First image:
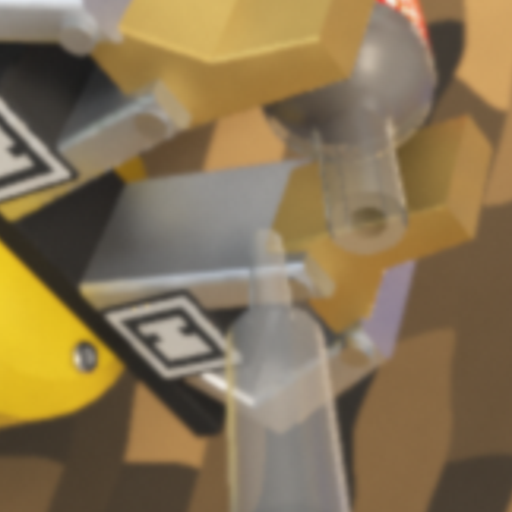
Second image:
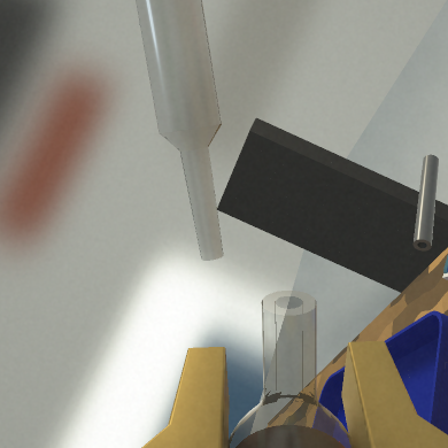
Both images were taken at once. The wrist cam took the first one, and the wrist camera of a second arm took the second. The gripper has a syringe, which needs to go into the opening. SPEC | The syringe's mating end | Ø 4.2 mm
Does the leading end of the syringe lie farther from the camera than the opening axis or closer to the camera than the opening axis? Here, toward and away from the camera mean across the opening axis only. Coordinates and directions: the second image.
Closer

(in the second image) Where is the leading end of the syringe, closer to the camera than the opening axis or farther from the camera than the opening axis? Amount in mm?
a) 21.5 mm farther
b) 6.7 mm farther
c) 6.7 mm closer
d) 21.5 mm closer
c

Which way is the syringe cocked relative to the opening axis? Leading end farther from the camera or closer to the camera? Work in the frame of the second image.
Closer

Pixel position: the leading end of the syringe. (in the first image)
(265, 243)

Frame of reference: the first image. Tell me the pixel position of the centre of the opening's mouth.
(367, 223)

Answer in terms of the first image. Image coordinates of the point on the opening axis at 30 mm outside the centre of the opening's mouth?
(398, 414)

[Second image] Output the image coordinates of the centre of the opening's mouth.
(288, 302)

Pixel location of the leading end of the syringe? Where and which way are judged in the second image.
(212, 257)

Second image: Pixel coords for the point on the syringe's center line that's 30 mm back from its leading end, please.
(178, 54)

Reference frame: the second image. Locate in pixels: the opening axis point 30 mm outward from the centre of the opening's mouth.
(287, 123)

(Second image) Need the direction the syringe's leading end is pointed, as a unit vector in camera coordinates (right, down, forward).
[0.15, 0.98, 0.12]

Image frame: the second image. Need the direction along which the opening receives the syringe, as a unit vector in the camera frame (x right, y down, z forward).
[0.02, 0.98, 0.21]

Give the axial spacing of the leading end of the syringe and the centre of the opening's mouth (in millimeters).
11.0 mm

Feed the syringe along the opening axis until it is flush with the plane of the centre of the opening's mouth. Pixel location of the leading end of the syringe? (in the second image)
(215, 324)

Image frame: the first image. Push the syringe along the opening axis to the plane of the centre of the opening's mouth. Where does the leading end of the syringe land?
(261, 181)
